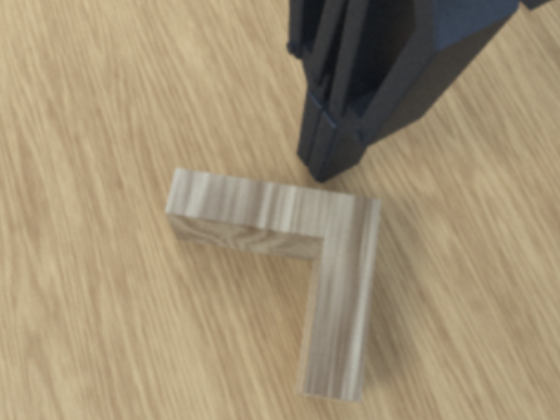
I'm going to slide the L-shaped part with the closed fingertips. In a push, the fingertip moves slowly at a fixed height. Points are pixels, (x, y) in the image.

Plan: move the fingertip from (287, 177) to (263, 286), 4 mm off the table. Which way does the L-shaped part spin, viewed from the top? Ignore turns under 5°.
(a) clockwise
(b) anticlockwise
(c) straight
b

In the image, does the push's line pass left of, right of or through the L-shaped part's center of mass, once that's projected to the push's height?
Left of it
